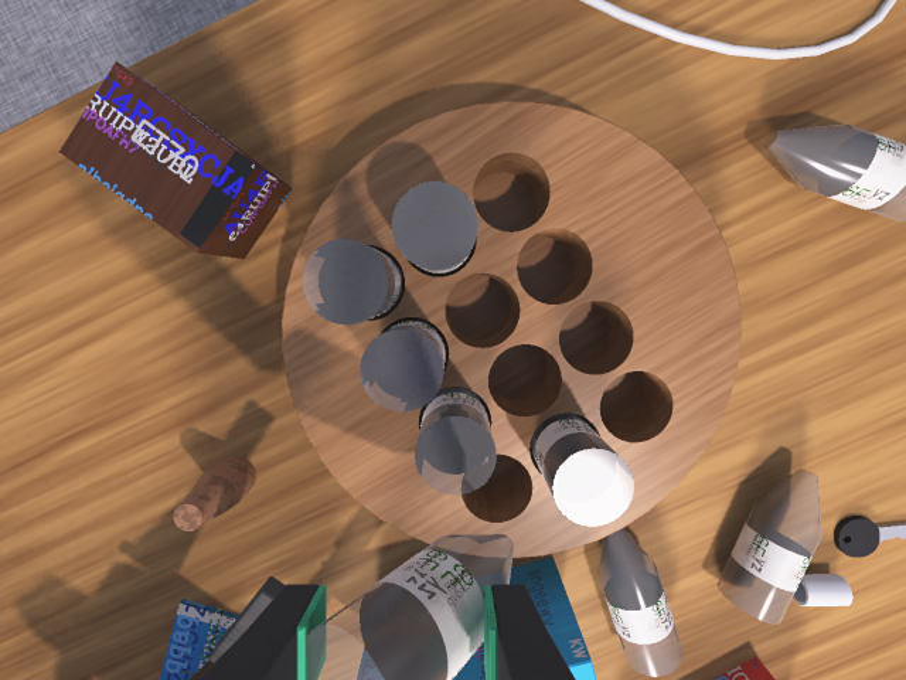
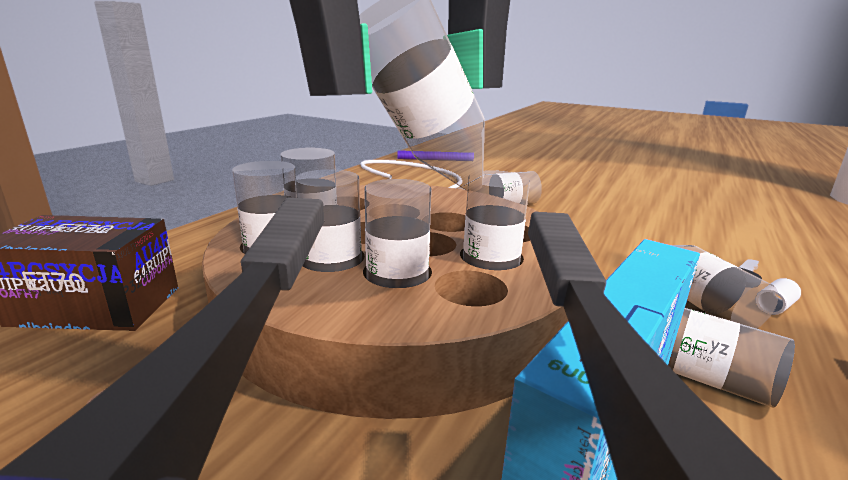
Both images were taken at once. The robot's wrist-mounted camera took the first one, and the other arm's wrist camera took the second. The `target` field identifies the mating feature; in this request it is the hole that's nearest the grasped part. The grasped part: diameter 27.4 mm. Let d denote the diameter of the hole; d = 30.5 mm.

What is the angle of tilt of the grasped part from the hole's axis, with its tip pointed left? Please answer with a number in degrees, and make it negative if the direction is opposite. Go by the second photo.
-25

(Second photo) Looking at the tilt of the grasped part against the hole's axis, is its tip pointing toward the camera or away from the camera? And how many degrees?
away, 24°
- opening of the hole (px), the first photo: [496, 488]
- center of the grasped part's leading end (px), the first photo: [504, 544]
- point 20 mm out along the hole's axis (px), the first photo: [501, 511]
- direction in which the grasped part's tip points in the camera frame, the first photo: [0.56, -0.07, 0.82]
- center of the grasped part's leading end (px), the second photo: [474, 186]
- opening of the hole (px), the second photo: [471, 287]
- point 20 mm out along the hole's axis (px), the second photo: [474, 243]
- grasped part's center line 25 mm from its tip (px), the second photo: [447, 134]
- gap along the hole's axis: 43.9 mm
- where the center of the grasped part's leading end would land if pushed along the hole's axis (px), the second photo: [467, 287]
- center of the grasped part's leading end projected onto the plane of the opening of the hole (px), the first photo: [493, 487]

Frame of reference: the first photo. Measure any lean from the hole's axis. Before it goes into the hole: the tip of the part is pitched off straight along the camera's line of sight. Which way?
Away from the lens

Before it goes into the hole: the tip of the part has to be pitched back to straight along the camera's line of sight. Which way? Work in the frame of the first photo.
Toward the lens
